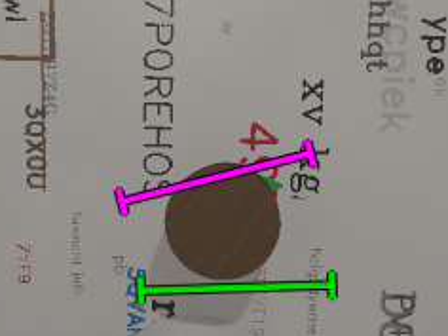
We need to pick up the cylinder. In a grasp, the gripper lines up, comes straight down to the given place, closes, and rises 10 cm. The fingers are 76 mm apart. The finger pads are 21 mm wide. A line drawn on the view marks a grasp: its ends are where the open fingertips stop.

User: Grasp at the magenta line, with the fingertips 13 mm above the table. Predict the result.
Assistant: It's held firmly, and lifts cleanly.
